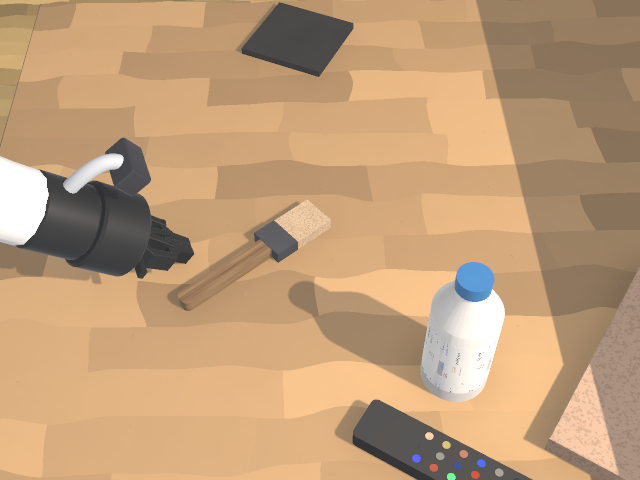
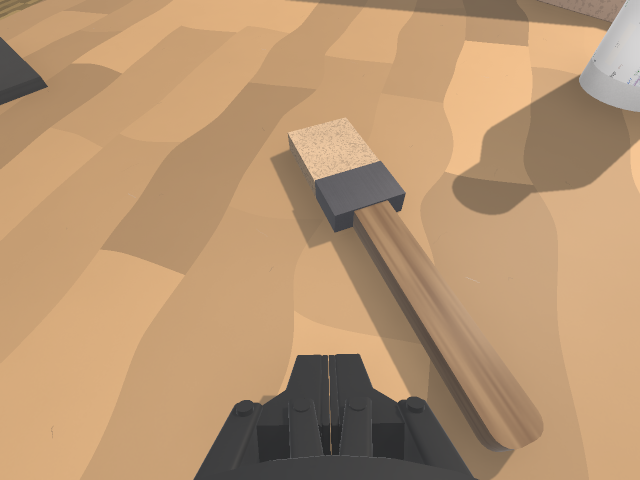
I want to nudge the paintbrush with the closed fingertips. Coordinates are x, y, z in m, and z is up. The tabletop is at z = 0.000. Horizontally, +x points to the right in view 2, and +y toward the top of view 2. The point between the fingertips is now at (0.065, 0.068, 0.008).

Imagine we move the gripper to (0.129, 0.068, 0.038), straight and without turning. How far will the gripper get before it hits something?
All the way
